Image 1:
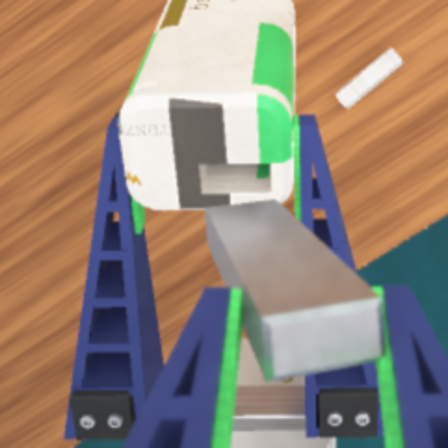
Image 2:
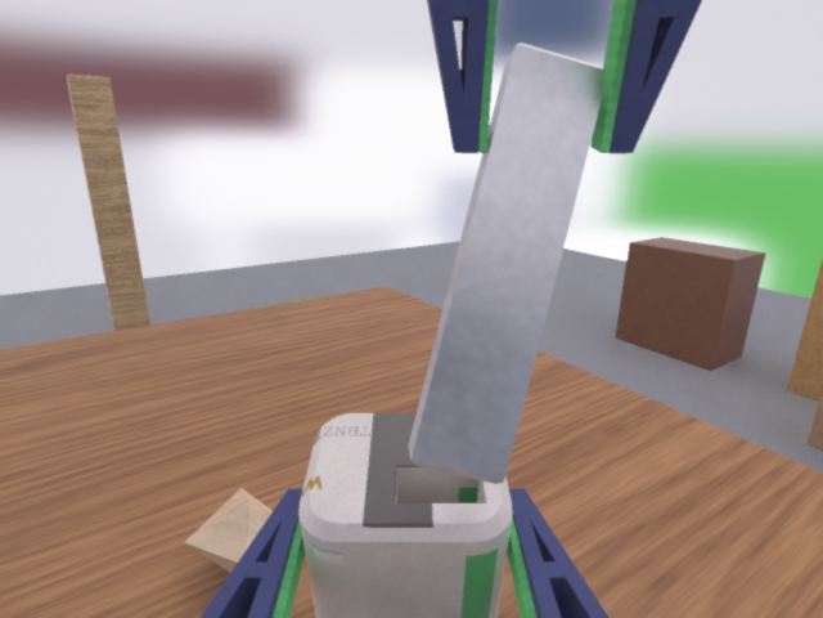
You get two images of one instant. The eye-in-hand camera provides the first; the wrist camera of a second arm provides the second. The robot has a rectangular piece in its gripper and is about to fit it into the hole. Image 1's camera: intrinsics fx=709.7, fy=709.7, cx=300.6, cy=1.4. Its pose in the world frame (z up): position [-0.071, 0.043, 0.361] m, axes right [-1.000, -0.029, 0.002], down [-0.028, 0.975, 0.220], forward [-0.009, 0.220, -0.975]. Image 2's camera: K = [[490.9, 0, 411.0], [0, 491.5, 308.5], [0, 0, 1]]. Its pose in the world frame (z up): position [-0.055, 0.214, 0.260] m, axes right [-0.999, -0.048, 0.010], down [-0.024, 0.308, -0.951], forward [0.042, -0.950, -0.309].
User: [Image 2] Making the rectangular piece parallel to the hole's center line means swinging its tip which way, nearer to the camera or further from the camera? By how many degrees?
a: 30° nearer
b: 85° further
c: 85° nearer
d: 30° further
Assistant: d
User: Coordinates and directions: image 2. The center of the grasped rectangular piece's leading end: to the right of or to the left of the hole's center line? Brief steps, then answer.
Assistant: Tip at (452, 468), hole at (439, 483)
Gap along the axis ≈ 9.7 mm
Pushed straight in, it lands at (450, 503)
Its miss has a component of 12.1 px to the right
Scale that way ≈ 4.94 px/mm
Offset = 12.1 / 4.94 = 2.4 mm
=> right
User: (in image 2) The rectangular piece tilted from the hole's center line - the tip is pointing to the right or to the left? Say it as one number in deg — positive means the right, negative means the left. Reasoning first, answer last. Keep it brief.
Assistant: Tip at (452, 468)
50 mm back along its center line: (518, 211)
If it were straight, that would be at (467, 212)
The difference has a component of 61.0 px to the right
At about 6.17 px/mm, that's 61.0 / 6.17 = 9.9 mm
Its back end leans asin(9.9 / 50) = 11° that way, so its tip points to the left
=> -11
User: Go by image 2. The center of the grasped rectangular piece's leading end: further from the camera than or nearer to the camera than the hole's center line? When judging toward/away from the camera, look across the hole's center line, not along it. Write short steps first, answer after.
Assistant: Image 2: tip at (452, 468), hole at (439, 483)
Image 1: tip at (241, 220), hole at (235, 179)
Let g be the gap along the axis, d the offset away from image 2's camera, and s the offset to the right in image 2
s ≈ 2.4 mm
In image 2 it looks 2.9 mm out along the axis: 0.66 g + 0.75 d - 0.01 s = 2.9
In image 1 it looks 9.5 mm out along the axis: 0.62 g - 0.78 d - 0.05 s = 9.5
Solving: g = 9.7 mm, d = -4.6 mm
=> nearer
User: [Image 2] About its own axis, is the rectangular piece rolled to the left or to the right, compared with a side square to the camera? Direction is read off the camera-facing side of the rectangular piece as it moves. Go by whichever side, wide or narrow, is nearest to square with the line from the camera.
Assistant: right
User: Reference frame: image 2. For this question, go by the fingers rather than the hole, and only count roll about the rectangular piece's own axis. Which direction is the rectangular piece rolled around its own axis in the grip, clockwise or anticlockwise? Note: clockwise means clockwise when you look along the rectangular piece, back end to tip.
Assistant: anticlockwise
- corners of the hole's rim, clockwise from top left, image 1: (198, 165), (270, 164), (271, 193), (201, 194)
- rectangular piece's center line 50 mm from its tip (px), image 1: (283, 280)
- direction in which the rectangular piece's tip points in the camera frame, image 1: [-0.23, 0.08, 0.97]
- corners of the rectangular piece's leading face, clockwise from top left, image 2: (412, 453), (488, 471), (495, 484), (414, 465)
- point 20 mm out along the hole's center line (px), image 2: (442, 409)
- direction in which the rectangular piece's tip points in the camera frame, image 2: [-0.25, 0.97, 0.01]
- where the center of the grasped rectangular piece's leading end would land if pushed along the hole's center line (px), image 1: (244, 194)
